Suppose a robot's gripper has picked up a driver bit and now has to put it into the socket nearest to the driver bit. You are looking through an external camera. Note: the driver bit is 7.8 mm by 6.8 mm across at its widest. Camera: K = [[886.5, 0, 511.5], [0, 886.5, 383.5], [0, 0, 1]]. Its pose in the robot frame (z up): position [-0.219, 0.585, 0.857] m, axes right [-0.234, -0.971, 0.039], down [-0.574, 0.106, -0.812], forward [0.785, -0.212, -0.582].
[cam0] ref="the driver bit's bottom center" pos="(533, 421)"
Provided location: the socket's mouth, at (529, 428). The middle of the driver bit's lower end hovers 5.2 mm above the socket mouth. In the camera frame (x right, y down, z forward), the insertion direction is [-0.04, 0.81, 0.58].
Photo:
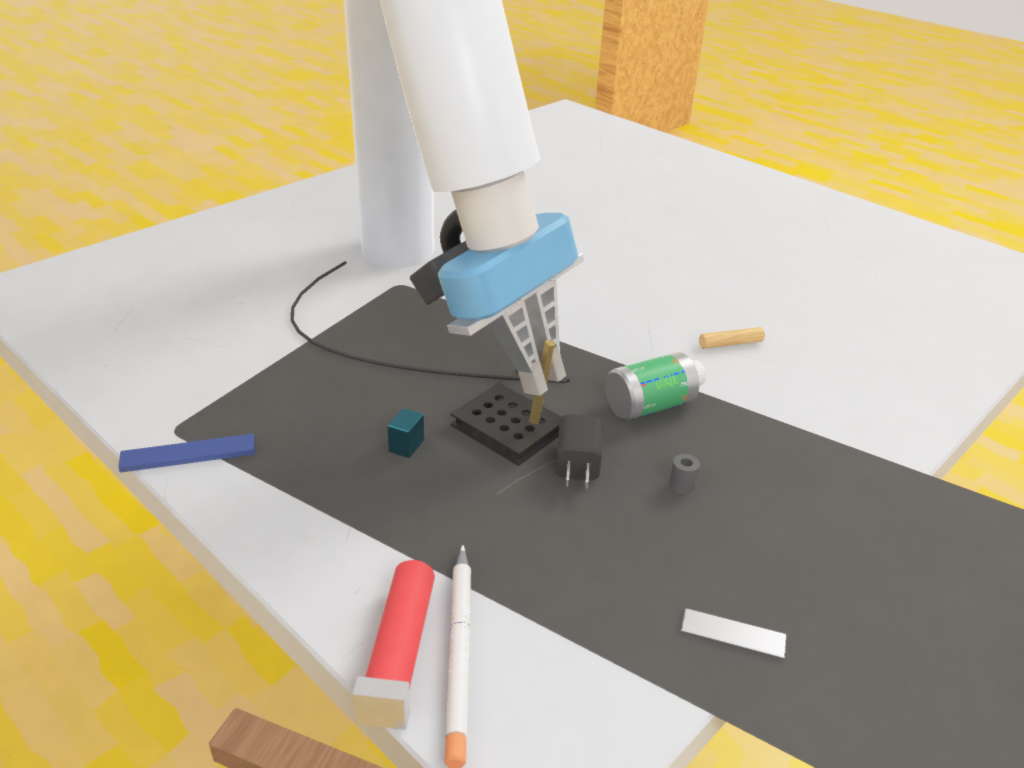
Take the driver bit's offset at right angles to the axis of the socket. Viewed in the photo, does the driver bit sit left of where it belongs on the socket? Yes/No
No

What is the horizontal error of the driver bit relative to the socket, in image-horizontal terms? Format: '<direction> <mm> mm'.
right 2.7 mm

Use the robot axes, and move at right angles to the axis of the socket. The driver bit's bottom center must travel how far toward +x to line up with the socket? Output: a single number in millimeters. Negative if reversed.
-0.3

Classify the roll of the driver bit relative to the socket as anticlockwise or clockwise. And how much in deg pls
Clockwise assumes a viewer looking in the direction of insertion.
Can't tell exactly from this view: probably between 21° clockwise and 13° anticlockwise. I'd look again from closer, or from another side.

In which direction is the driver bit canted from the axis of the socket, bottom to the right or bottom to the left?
Left

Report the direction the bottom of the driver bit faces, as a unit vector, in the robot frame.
[-0.05, 0.13, -0.99]

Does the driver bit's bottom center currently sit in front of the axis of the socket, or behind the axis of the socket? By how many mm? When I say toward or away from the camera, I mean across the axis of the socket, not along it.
Behind, 1.2 mm

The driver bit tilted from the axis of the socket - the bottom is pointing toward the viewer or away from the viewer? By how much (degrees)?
Toward, 5°

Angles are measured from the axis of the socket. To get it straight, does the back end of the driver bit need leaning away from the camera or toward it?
Toward the camera

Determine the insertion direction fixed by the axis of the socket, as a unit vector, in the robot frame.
[0.00, 0.00, -1.00]

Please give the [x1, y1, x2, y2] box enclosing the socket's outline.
[524, 425, 534, 431]

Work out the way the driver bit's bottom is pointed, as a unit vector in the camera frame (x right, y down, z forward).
[-0.15, 0.85, 0.51]

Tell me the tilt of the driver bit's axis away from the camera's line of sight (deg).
57°

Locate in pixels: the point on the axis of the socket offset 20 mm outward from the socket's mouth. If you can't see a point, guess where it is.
(531, 405)

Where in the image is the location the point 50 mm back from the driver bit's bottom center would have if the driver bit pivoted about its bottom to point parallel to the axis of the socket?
(537, 362)

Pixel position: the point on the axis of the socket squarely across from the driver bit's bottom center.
(530, 422)

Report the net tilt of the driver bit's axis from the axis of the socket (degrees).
8°
